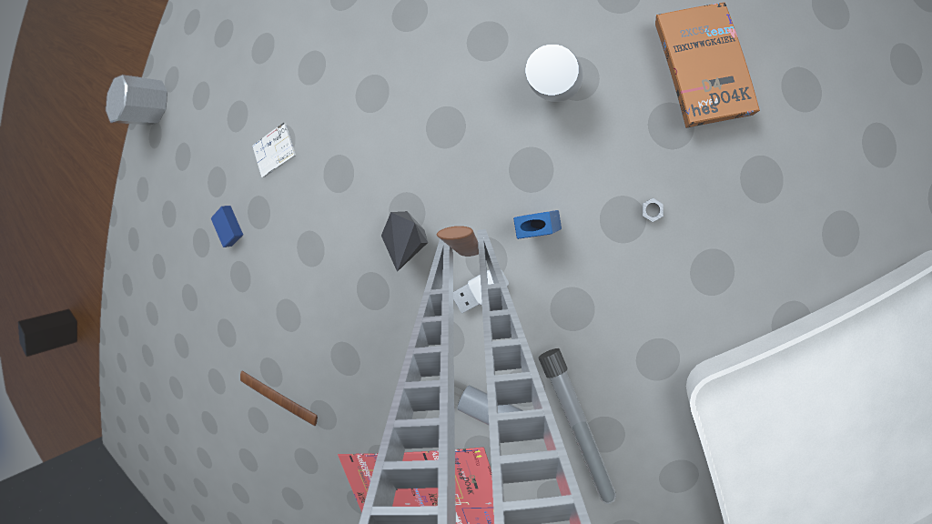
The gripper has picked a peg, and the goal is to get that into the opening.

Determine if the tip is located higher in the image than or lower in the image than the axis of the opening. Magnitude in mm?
lower, 2.3 mm

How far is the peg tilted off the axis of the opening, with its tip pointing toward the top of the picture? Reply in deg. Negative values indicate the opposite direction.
-5

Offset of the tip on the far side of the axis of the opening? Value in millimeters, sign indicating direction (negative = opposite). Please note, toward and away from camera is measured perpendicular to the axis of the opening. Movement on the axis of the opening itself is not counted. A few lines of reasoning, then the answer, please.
Tip at (470, 252), opening at (532, 225)
Gap along the axis ≈ 10.7 mm
Pushed straight in, it lands at (478, 249)
Its miss has a component of 59.1 px further from the camera
Scale that way ≈ 2.17 px/mm
Offset = 59.1 / 2.17 = 27.2 mm
Answer: 27.2

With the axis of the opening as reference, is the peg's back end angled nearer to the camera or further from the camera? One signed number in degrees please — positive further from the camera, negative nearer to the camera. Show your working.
Tip at (470, 252)
50 mm back along its center line: (461, 241)
If it were straight, that would be at (419, 270)
The difference has a component of 45.4 px nearer to the camera
At about 2.79 px/mm, that's 45.4 / 2.79 = 16.3 mm
Its back end leans asin(16.3 / 50) = 19° that way, so its tip points further from the camera
Answer: -19
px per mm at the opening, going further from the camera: 2.2
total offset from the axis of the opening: 27.3 mm
